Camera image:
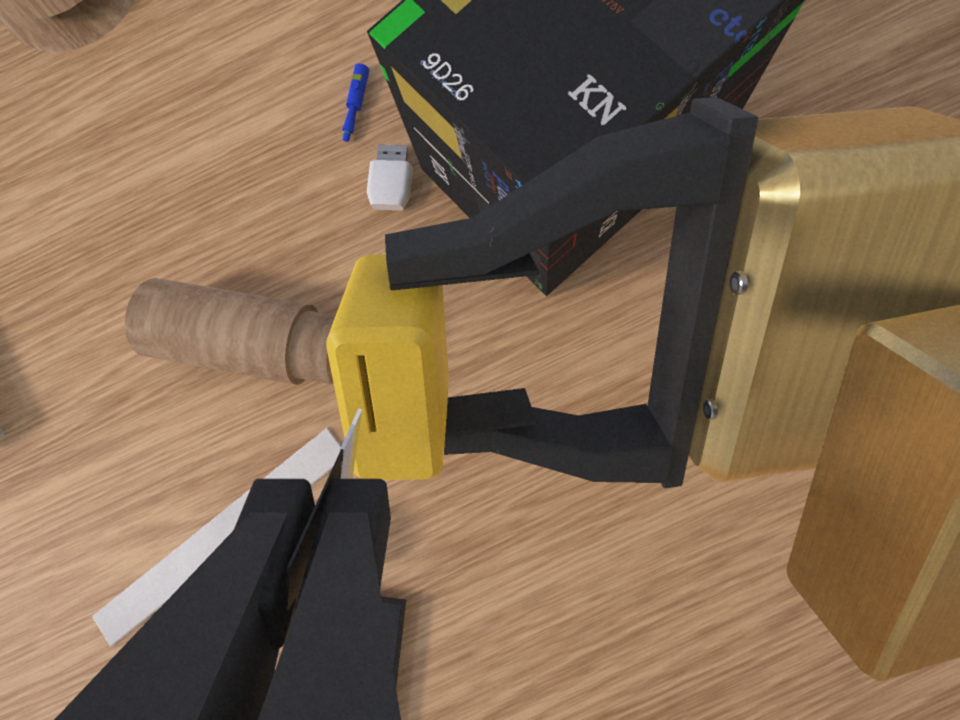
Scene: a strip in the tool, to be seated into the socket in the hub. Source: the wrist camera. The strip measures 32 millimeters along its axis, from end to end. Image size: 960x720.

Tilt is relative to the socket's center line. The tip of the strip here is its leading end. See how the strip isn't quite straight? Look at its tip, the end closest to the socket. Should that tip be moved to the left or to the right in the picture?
Left

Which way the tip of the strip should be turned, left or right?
It should be turned to the left.

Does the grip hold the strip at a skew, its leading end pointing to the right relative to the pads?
yes

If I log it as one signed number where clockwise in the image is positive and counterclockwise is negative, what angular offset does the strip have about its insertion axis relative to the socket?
14°

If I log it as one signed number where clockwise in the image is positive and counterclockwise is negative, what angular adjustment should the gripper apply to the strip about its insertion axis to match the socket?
-14°

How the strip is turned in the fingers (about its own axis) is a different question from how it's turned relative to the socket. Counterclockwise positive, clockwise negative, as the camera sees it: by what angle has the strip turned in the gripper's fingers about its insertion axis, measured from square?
-12°
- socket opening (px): (367, 396)
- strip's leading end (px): (355, 447)
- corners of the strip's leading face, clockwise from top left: (358, 409), (362, 410), (352, 482), (349, 481)
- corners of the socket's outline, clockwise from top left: (357, 356), (364, 356), (376, 432), (370, 433)
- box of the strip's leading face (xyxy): [349, 409, 362, 482]
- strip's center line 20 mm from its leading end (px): (316, 536)
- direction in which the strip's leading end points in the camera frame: [0.12, -0.56, 0.82]
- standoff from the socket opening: 14 mm
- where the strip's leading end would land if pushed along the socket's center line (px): (367, 397)
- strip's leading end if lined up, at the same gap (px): (355, 446)
